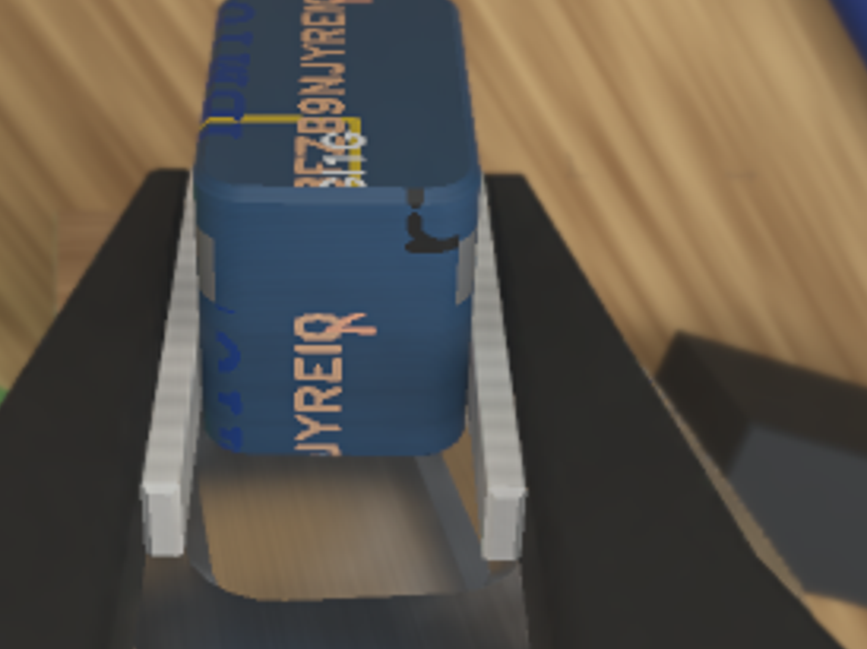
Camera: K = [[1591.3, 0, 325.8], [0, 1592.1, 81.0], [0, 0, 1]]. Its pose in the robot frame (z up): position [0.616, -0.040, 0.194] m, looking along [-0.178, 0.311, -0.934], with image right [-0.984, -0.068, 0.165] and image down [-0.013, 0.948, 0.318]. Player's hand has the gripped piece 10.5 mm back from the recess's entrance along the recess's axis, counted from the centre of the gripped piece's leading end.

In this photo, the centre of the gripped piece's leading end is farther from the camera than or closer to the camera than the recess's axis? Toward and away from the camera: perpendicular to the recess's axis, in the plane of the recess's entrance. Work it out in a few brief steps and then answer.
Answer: Leading end at (335, 326), recess at (328, 456)
Gap along the axis ≈ 10.5 mm
Pushed straight in, it lands at (325, 447)
Its miss has a component of 8.3 px farther from the camera
Scale that way ≈ 6.85 px/mm
Offset = 8.3 / 6.85 = 1.2 mm
Answer: farther
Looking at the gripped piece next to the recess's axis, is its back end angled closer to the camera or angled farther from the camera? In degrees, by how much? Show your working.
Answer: If it were straight, the gripped piece would be seen about 63° from end-on
It's seen about 51° from end-on
Its back end leans 63 - 51 = 12° closer to the camera, so its leading end points farther from the camera
Answer: closer, 12°
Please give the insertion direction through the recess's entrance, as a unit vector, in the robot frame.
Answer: [0.00, 1.00, 0.00]
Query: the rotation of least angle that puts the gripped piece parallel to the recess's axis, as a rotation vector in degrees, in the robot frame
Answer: [11, 0, -5]
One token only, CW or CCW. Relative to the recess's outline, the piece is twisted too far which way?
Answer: CW
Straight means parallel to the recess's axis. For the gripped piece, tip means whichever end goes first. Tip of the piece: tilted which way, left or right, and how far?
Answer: 3° to the right
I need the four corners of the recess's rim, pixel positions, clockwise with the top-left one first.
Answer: (182, 361), (410, 357), (506, 572), (220, 585)
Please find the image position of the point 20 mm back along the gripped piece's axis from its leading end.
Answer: (337, 99)
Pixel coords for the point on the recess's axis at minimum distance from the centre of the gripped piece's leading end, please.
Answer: (337, 334)
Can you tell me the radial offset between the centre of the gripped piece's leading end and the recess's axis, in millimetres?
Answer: 1.2 mm
